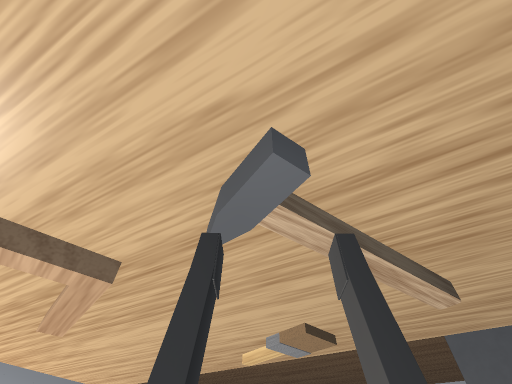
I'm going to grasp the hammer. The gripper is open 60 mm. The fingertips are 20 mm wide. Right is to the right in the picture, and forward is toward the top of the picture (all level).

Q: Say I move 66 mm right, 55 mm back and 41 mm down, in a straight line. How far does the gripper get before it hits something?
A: About 65 mm

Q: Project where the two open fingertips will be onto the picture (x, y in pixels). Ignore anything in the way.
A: [315, 243] and [390, 243]

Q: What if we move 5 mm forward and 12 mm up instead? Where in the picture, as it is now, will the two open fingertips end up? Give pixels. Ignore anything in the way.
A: [219, 258] and [337, 259]

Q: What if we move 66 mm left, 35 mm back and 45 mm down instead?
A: [146, 222] and [224, 222]

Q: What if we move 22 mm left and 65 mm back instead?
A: [199, 298] and [283, 299]

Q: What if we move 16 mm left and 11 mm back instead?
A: [197, 254] and [300, 255]

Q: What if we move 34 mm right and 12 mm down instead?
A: [283, 227] and [386, 227]
